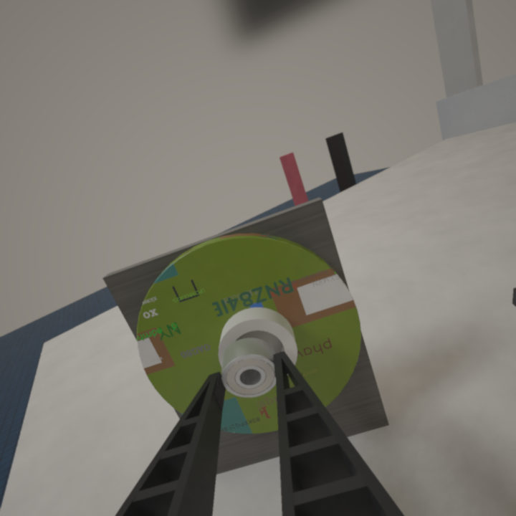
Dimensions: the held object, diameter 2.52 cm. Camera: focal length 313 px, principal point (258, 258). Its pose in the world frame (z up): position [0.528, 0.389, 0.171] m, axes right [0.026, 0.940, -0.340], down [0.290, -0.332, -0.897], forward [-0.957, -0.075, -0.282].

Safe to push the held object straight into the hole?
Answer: No. Tilt the held object's tail end 5 degrees left and 8 degrees toward the camera, pivoting on its leading end. Shift the held object 4.3 mm right. Then guide it straight in.

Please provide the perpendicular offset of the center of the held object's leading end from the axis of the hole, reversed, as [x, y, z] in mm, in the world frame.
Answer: [0.1, 4.1, -1.2]

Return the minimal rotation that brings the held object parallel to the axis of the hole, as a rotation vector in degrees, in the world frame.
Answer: [0, -9, -2]
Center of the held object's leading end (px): (248, 359)
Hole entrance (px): (257, 354)
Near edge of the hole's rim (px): (258, 330)
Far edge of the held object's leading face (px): (248, 379)
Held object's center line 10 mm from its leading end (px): (250, 375)
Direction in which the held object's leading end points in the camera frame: [-0.09, -0.42, 0.90]
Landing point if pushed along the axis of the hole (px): (249, 355)
